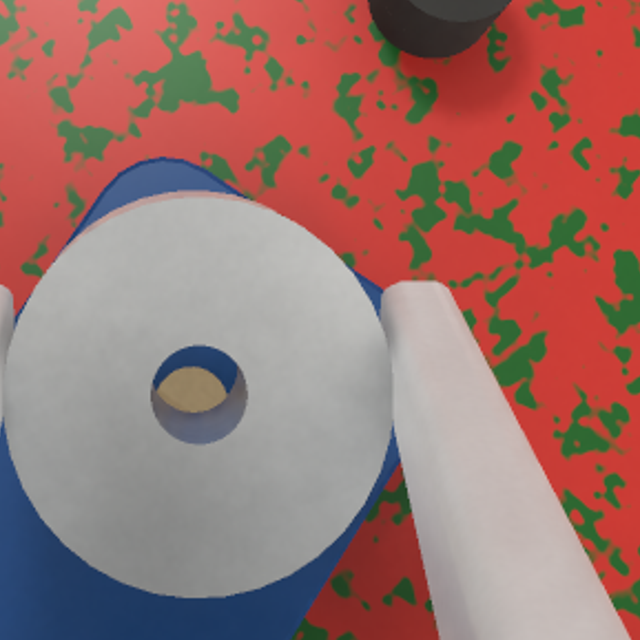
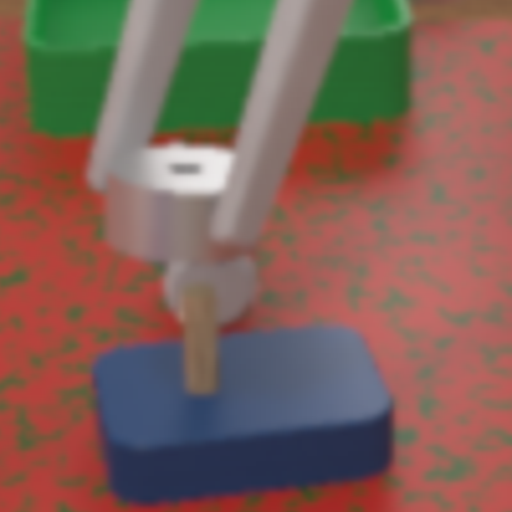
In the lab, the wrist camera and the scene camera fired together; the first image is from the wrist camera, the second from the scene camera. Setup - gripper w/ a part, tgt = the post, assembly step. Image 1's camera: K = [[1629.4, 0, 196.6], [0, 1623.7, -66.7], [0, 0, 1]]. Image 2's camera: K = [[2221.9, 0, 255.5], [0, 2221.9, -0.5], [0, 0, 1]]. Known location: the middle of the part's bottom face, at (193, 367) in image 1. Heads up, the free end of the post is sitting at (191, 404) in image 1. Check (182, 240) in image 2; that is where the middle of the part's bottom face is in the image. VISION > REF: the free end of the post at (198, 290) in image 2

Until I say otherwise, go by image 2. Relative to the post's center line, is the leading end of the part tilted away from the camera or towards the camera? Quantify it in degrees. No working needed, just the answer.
Towards, 7 deg

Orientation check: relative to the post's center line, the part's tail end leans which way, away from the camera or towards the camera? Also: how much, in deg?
Away, 7 deg

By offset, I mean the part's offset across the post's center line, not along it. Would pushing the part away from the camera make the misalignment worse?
No

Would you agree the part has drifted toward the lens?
Yes

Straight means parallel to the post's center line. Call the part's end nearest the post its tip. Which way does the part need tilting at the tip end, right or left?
Right

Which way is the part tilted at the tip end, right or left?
Left
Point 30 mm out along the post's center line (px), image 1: (190, 411)
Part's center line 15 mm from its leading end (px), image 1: (199, 393)
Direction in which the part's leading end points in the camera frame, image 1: [-0.03, 0.12, 0.99]
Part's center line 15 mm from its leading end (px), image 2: (185, 171)
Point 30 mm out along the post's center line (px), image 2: (192, 160)
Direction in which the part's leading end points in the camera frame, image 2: [-0.05, 0.98, 0.21]
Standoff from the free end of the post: 12.9 mm
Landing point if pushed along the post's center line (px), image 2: (185, 295)
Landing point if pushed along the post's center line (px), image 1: (194, 368)
